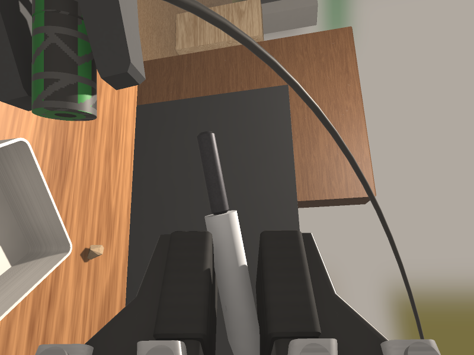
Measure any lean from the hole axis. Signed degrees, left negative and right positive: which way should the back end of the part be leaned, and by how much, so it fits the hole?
-10°

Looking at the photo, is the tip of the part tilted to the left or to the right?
To the left.

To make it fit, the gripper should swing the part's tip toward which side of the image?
Right

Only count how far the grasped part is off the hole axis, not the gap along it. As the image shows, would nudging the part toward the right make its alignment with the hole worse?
Yes

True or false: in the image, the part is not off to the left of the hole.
True
